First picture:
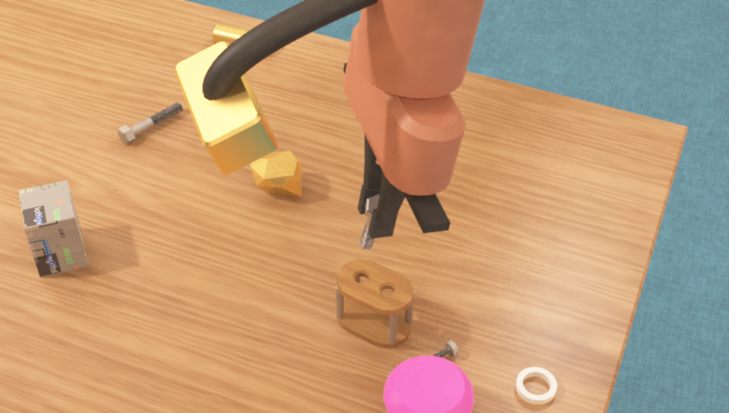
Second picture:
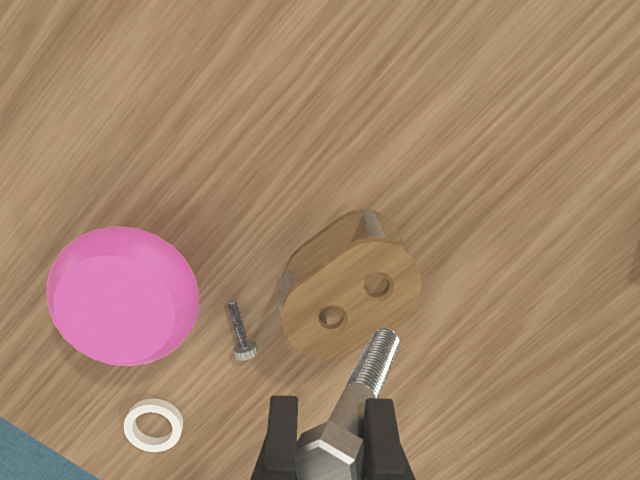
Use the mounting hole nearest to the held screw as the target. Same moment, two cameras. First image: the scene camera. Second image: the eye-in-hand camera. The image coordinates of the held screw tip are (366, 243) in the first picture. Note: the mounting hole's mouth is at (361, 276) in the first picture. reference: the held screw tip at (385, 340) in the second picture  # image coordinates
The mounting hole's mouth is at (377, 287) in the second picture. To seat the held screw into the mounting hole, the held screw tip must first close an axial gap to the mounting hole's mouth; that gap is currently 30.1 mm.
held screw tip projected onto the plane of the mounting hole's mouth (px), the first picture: (365, 277)
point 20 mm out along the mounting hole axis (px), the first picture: (361, 254)
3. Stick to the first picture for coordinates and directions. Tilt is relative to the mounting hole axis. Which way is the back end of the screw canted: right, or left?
It's canted right.
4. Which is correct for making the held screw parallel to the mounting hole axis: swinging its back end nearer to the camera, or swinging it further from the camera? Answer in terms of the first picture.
further
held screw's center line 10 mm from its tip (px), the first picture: (368, 236)
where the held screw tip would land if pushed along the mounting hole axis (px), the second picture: (372, 293)
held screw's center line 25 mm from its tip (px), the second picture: (362, 391)
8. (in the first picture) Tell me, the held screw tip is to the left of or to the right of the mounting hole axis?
right
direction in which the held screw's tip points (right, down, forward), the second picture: [0.33, -0.30, 0.90]
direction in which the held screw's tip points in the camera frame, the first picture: [-0.12, 0.43, 0.90]
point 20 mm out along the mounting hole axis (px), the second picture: (386, 316)
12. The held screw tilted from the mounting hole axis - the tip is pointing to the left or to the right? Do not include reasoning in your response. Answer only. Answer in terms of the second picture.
right
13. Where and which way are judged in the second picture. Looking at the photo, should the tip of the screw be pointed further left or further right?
It should be pointed further left.
